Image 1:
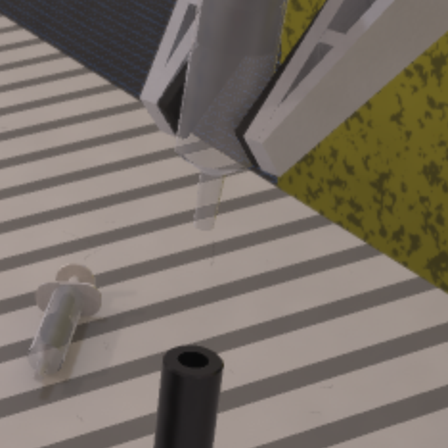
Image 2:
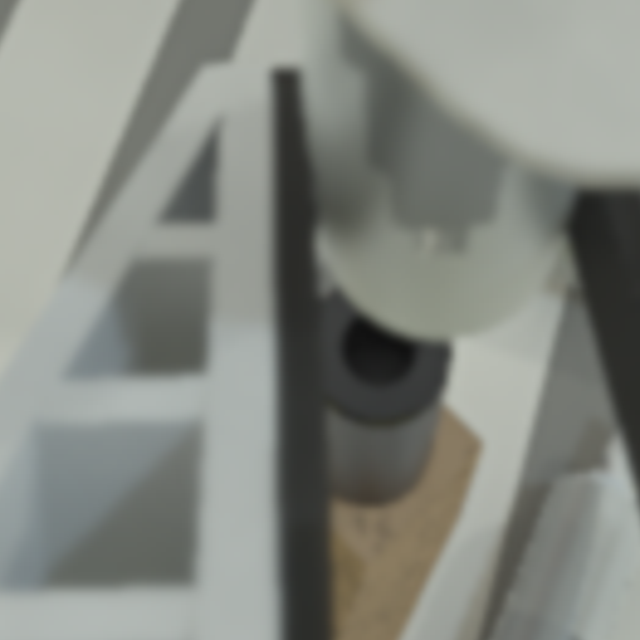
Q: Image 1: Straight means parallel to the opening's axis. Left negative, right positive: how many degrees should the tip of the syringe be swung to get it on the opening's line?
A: 3°

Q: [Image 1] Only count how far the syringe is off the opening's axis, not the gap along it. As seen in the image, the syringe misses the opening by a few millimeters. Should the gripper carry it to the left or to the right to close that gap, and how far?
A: To the right, 1 mm

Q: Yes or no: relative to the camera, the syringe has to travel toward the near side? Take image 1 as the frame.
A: Yes

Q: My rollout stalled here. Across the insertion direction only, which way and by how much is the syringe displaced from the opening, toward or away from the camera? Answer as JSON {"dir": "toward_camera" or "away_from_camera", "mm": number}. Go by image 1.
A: {"dir": "away_from_camera", "mm": 3}

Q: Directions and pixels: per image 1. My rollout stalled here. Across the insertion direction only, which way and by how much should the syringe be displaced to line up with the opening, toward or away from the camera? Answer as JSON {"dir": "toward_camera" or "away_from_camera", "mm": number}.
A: {"dir": "toward_camera", "mm": 3}
